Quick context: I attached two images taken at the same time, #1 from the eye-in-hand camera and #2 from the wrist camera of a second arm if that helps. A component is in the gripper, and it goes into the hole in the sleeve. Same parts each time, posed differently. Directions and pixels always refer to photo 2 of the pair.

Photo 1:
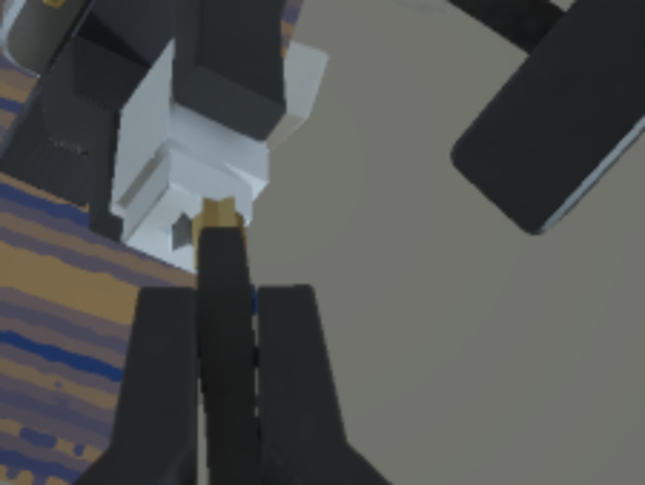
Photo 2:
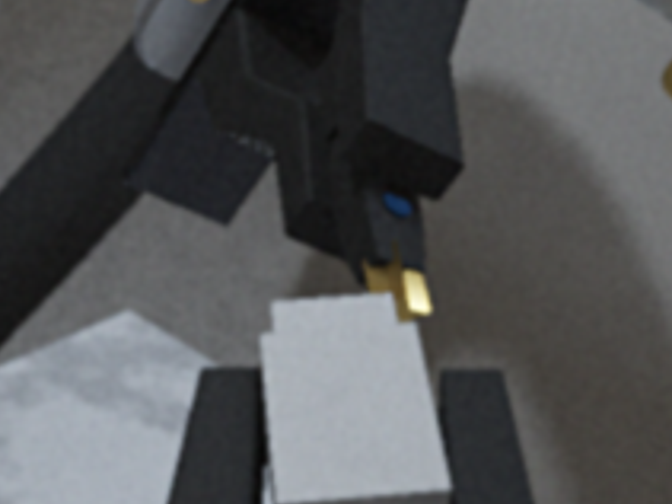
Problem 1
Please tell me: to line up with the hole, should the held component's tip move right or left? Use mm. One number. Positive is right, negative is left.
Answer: -7.5

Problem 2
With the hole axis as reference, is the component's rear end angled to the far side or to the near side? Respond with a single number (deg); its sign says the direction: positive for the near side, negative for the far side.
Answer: 4.1
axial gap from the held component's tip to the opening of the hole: 2.5 mm

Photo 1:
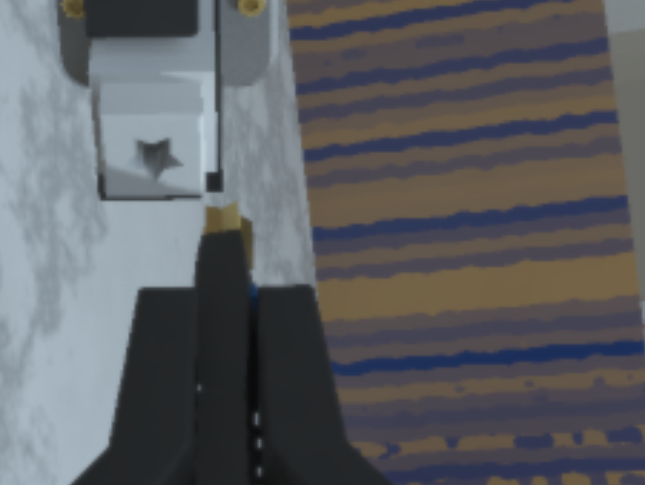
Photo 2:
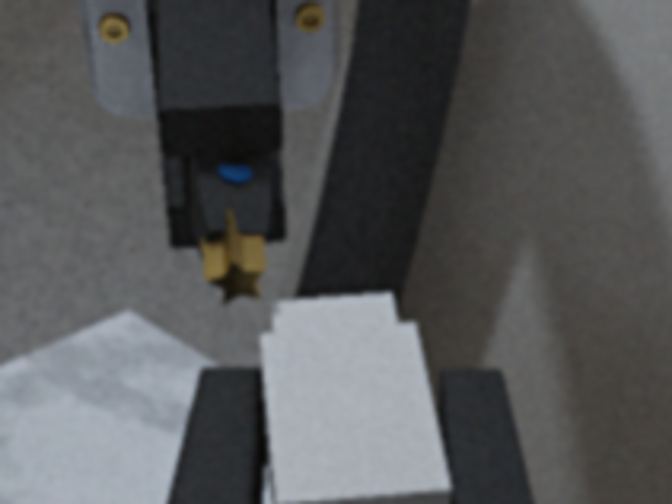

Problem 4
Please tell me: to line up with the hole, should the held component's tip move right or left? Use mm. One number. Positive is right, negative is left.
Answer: 9.2

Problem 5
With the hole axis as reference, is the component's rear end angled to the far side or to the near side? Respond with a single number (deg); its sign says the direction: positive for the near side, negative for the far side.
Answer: -0.5

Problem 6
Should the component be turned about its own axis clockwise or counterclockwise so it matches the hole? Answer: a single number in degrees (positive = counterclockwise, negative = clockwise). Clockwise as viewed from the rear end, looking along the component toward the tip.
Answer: -10.2
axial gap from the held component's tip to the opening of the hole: 0.2 mm

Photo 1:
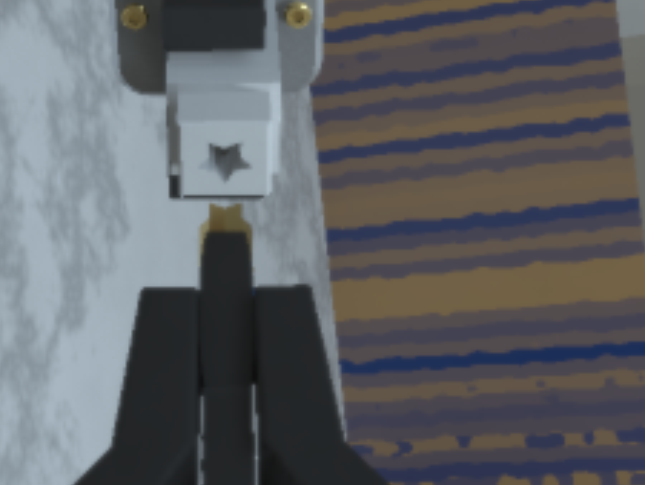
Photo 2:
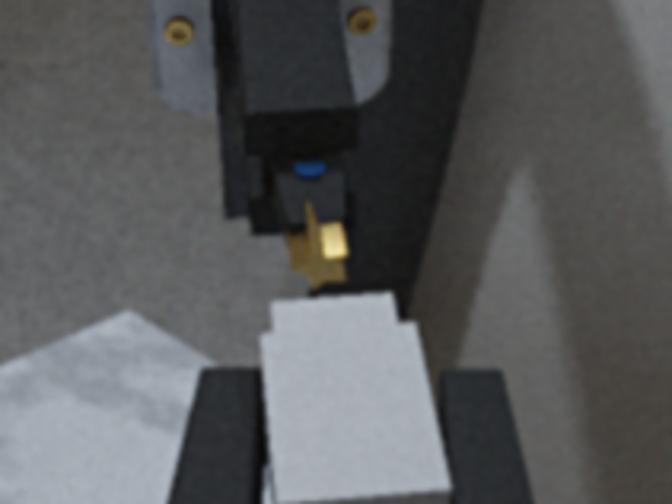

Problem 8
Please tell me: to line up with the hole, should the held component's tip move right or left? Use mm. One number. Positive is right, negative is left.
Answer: 0.0

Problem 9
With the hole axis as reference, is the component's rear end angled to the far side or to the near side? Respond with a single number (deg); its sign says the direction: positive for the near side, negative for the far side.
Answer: 0.0

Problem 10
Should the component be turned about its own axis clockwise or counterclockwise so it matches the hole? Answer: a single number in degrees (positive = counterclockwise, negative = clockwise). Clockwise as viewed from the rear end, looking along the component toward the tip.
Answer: 0.0
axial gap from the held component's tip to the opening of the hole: 11.4 mm

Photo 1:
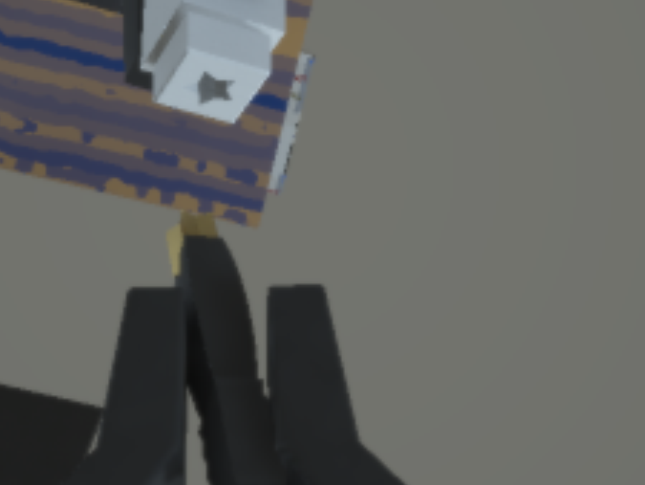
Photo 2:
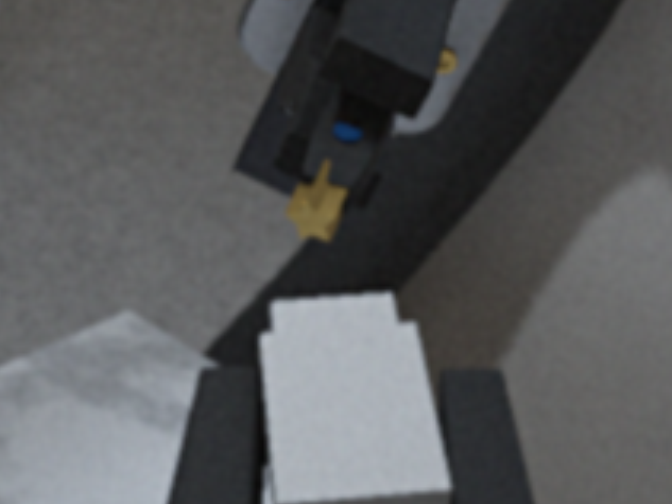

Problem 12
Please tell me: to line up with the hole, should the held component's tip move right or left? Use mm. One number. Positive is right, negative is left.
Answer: 0.5

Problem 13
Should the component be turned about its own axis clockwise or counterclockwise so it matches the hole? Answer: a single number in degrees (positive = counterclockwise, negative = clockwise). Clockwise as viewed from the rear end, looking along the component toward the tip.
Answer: -10.0
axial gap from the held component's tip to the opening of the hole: 22.5 mm
